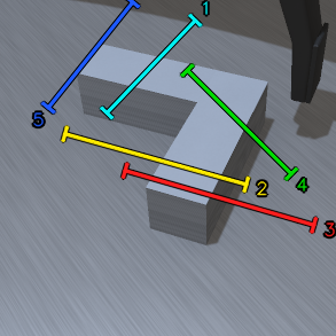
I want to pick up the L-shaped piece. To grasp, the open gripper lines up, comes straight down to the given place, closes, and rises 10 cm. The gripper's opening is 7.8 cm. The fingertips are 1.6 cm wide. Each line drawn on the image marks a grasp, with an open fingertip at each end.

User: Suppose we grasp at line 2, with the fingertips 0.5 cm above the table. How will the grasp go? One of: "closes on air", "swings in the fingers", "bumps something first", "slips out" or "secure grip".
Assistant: secure grip
